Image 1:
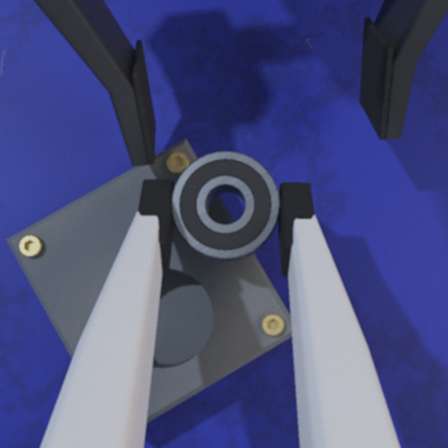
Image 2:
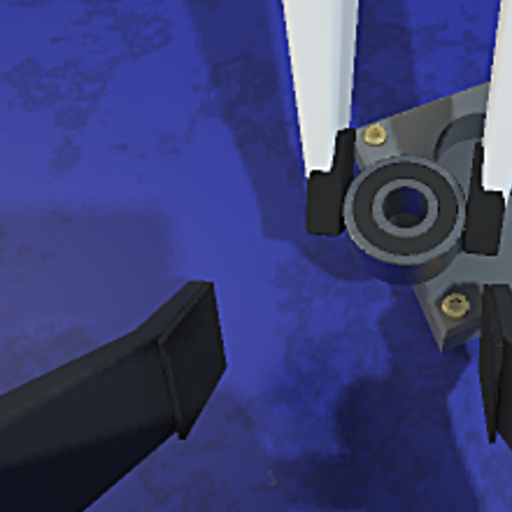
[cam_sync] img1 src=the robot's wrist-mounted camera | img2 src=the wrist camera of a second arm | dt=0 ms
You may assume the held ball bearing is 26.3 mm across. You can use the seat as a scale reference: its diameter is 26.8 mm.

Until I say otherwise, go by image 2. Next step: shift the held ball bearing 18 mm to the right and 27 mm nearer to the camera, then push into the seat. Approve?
Not yet. That move goes the wrong way. Swing the held ball bearing's rear end 2° to the left, pivoting on its leading end. Move the held ball bearing 18 mm to the right and 27 mm further from the camera. Then push it straight in.
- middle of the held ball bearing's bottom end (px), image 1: (227, 211)
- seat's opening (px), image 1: (163, 317)
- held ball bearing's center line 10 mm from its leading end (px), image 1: (225, 205)
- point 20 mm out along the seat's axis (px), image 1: (153, 318)
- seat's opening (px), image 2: (485, 154)
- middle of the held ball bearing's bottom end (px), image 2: (404, 232)
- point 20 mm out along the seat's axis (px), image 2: (494, 107)
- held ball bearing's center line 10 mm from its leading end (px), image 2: (405, 212)
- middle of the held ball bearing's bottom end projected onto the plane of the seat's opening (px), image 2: (405, 244)
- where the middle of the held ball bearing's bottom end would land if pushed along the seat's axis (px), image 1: (227, 215)
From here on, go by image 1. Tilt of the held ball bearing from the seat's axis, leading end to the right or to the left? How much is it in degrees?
right, 2°
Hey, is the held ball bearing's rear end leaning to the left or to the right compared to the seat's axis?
left
